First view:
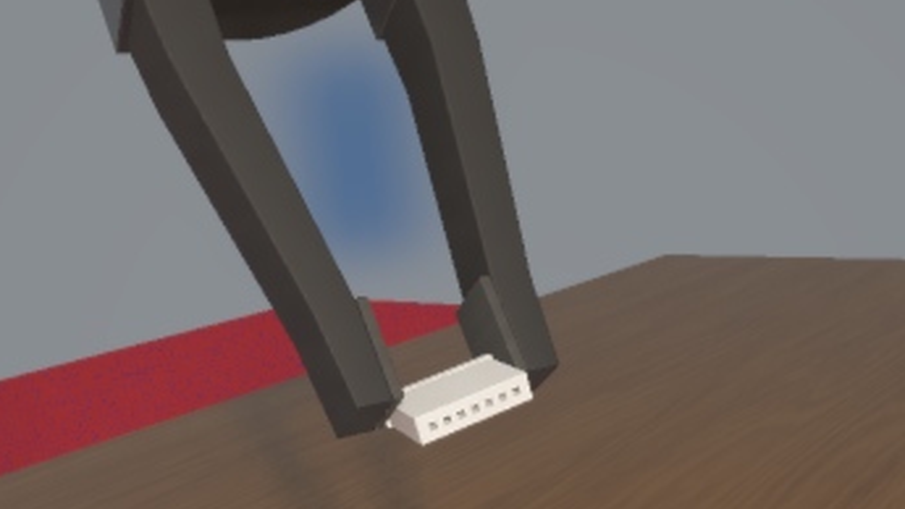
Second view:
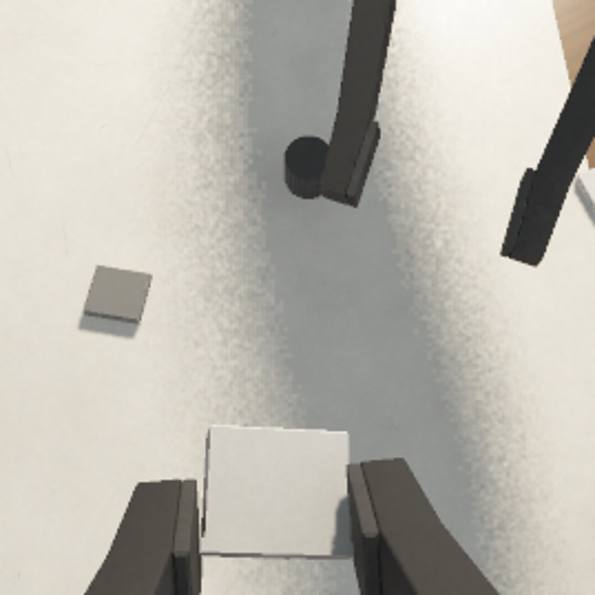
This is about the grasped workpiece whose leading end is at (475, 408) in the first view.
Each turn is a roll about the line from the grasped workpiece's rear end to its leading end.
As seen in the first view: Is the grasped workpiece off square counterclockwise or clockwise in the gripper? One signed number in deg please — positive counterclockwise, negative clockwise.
+11
